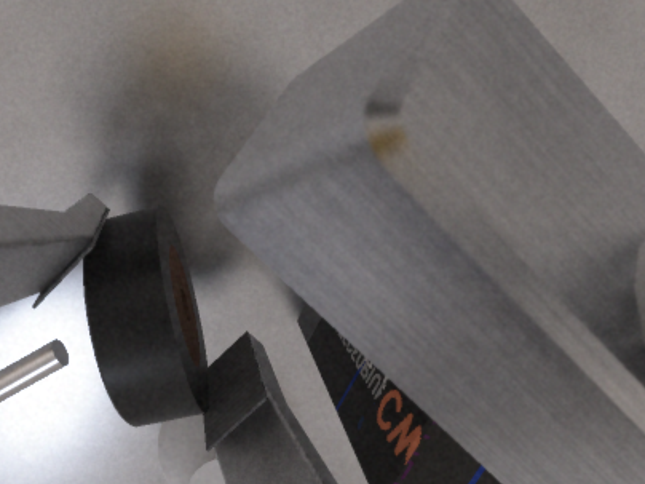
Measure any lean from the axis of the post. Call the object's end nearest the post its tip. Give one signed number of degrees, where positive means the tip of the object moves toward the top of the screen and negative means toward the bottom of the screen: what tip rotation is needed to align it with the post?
-16.2

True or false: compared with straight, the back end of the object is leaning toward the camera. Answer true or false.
false

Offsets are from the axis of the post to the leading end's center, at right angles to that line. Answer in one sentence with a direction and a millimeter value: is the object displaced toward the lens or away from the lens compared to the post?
It is displaced 1.9 mm toward the lens.

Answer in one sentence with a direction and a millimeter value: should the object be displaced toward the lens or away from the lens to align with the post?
It should be displaced 1.9 mm away from the lens.
